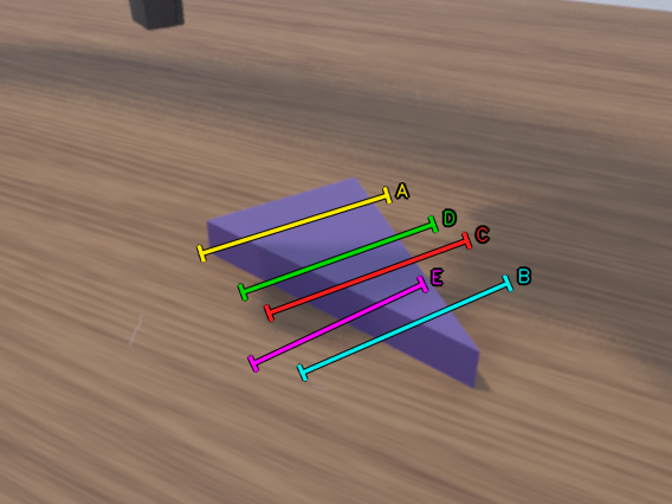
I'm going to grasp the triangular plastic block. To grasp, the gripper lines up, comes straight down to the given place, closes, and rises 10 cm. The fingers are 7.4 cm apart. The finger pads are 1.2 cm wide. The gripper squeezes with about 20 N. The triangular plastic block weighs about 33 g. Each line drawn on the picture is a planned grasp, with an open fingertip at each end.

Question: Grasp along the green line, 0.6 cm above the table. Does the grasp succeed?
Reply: Yes.
